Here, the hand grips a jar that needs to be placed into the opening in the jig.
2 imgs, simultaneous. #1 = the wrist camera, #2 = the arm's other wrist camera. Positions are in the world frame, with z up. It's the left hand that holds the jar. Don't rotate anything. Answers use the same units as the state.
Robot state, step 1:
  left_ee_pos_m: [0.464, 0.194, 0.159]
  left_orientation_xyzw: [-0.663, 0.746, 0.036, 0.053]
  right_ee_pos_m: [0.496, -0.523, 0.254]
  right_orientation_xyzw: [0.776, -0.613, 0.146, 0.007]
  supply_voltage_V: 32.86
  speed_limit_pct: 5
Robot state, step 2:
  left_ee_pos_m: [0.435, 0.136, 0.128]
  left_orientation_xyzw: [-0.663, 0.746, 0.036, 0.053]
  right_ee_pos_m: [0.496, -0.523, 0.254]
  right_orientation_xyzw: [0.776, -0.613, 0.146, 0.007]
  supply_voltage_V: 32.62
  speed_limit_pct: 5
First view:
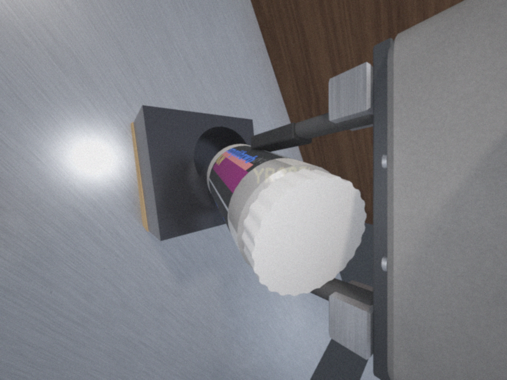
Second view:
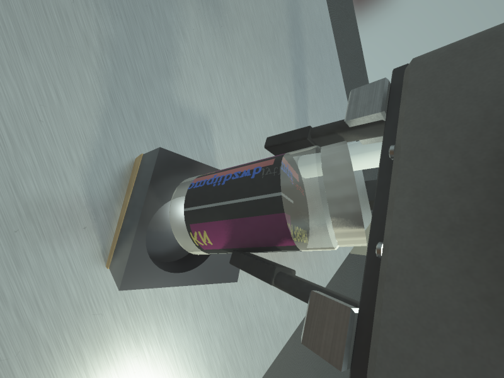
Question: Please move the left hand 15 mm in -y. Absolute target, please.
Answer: [0.435, 0.121, 0.128]

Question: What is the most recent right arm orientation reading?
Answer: [0.776, -0.613, 0.146, 0.007]

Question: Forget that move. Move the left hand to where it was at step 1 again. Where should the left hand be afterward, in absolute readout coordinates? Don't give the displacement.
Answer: [0.464, 0.194, 0.159]
